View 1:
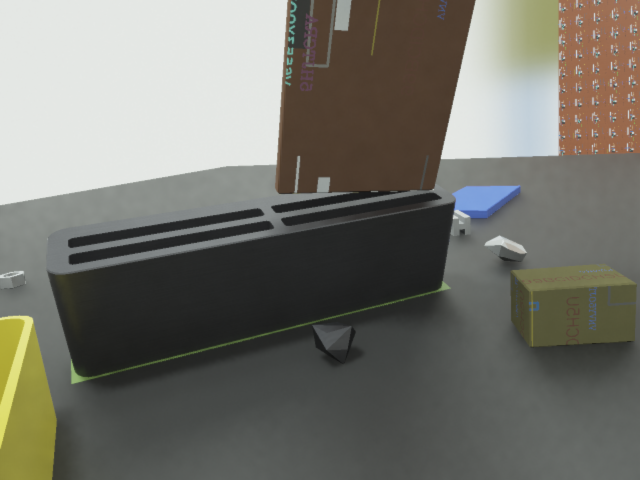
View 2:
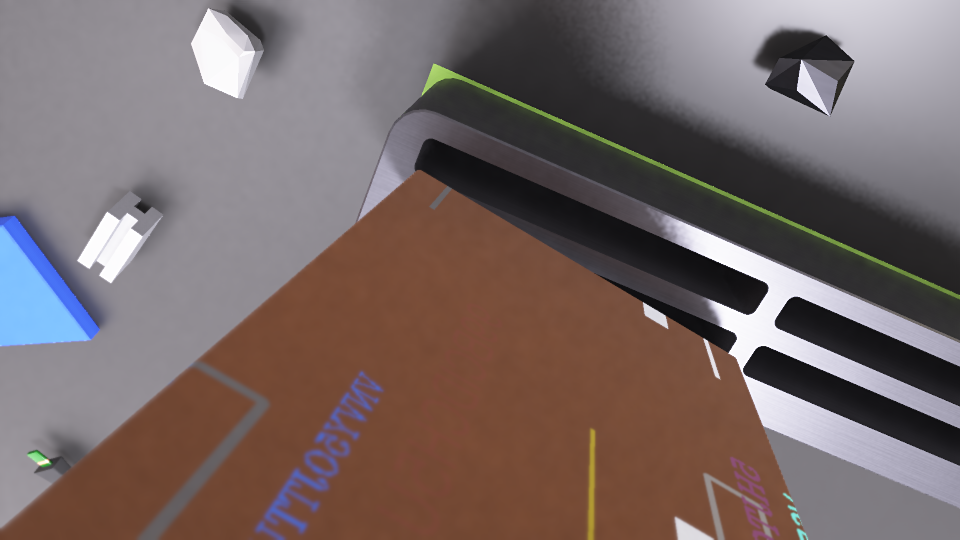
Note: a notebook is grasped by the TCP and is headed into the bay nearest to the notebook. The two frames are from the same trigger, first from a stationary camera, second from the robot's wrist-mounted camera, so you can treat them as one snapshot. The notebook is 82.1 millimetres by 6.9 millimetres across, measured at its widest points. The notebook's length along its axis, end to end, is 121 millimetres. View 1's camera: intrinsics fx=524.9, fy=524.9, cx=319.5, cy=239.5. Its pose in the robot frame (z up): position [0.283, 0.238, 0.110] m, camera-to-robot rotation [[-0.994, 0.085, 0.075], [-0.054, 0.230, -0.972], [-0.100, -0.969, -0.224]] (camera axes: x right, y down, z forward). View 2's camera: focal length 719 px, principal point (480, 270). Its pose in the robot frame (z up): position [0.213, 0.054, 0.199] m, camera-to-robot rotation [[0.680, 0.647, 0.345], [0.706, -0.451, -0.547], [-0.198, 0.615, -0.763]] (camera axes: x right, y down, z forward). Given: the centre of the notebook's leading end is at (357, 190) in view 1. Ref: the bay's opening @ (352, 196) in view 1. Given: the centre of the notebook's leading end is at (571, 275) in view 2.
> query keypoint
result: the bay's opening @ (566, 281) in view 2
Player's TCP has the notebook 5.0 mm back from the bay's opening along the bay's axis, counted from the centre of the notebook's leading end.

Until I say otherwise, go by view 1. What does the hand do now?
Tilt the notebook's back end 4.4° to the left, pivoting on its leading end. Twist it 6.5° anticlockwise, as seen from its back end. Shift the notebook 2 mm to the left and 3 mm further from the camera. Then slide it straight in.
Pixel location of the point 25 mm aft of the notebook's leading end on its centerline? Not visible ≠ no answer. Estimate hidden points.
(364, 141)
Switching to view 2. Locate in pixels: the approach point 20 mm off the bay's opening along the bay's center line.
(569, 319)
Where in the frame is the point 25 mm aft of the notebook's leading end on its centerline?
(566, 320)
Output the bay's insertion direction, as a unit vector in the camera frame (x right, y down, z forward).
[0.08, -0.37, 0.92]
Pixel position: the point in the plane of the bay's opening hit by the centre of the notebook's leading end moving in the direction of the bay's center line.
(570, 267)
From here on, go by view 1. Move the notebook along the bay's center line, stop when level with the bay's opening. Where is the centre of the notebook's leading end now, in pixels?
(356, 199)
